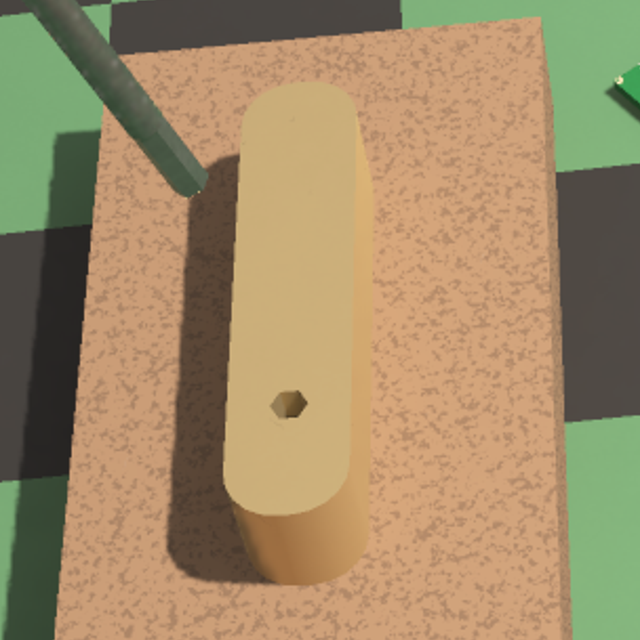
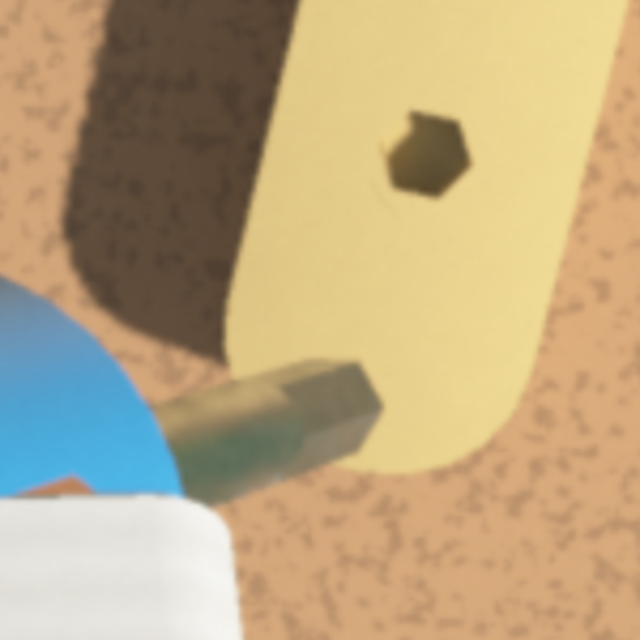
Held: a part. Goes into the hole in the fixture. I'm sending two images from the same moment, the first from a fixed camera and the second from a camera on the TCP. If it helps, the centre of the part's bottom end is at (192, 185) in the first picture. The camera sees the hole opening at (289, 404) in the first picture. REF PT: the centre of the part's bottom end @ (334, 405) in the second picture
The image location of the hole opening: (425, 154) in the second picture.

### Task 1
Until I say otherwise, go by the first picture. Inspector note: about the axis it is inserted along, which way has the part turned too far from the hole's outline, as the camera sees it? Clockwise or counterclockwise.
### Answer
counterclockwise
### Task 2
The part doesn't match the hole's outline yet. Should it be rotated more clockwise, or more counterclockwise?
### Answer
It should be rotated more clockwise.
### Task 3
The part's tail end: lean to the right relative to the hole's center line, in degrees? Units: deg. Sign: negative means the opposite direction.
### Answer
-16
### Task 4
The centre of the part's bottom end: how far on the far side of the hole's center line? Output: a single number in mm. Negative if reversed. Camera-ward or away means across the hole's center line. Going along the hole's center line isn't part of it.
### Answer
-4
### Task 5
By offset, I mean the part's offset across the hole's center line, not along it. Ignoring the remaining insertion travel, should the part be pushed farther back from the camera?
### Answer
Yes.
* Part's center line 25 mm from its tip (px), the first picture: (69, 26)
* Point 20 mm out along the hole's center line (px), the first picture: (257, 296)
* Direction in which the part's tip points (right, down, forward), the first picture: [0.39, 0.53, 0.75]
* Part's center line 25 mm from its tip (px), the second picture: (95, 486)
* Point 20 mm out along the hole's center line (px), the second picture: (423, 210)
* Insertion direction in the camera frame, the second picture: [0.24, -0.19, 0.95]
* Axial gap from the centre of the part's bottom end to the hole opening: 44 mm
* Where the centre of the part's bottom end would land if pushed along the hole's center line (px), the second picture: (358, 240)
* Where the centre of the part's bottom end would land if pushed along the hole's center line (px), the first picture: (270, 438)
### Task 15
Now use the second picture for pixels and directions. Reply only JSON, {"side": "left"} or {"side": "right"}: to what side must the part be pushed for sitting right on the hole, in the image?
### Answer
{"side": "right"}
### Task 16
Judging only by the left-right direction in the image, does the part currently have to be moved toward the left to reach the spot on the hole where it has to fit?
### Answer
No
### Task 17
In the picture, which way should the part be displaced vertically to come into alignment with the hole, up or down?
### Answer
Up
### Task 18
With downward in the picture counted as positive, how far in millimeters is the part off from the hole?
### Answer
+4 mm
